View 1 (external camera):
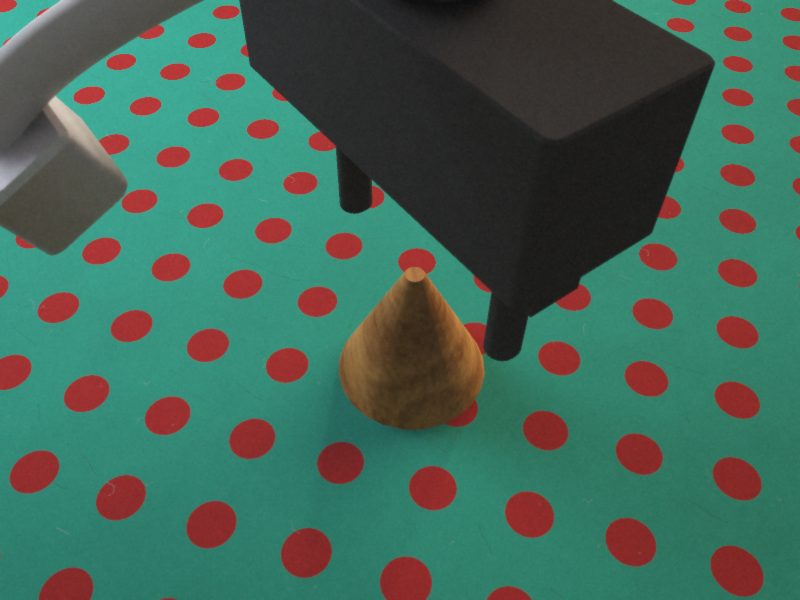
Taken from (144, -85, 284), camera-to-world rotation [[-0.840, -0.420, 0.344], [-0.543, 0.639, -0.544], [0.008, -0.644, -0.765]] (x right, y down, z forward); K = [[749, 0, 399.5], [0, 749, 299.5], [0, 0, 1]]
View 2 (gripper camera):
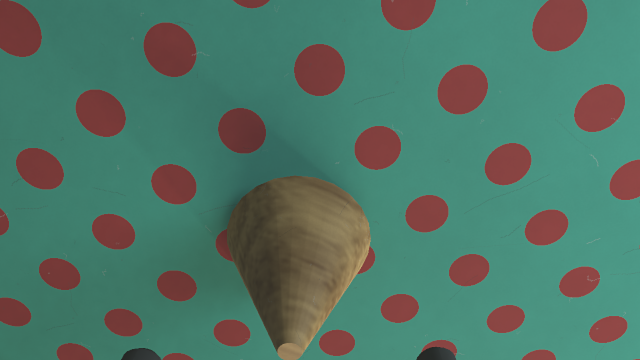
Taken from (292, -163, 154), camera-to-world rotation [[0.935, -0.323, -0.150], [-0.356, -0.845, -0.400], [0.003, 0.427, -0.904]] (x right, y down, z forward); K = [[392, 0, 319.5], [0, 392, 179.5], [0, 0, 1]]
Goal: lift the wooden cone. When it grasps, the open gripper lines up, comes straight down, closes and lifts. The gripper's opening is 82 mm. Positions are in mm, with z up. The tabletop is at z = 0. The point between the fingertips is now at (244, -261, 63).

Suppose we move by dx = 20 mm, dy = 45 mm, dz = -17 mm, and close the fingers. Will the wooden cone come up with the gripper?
No

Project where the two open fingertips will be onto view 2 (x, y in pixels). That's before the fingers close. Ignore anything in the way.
(166, 203) and (426, 202)
